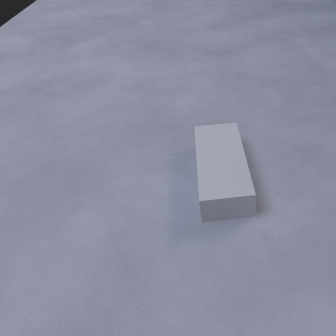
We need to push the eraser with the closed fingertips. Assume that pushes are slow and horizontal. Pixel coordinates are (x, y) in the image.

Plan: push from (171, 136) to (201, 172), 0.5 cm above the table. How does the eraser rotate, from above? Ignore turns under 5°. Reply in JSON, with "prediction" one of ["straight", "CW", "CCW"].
{"prediction": "straight"}
